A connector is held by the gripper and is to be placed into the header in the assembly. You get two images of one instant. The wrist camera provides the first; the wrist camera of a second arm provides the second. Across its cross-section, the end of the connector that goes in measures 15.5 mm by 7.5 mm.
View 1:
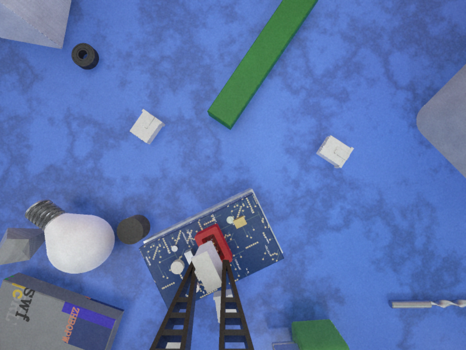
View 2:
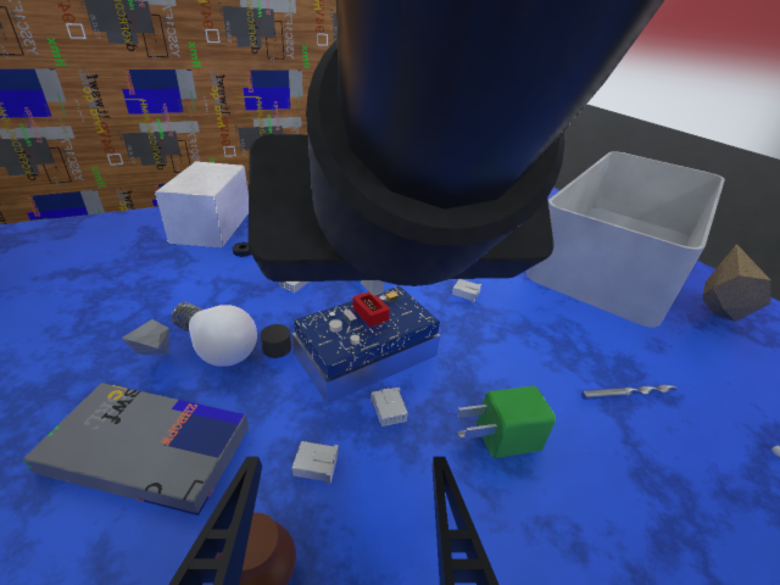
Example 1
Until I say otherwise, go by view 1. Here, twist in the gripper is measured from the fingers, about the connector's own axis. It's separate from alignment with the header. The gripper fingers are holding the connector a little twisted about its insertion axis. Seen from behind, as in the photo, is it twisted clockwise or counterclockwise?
Counterclockwise

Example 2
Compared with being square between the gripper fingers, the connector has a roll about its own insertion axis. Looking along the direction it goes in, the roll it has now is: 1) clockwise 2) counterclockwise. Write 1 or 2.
2
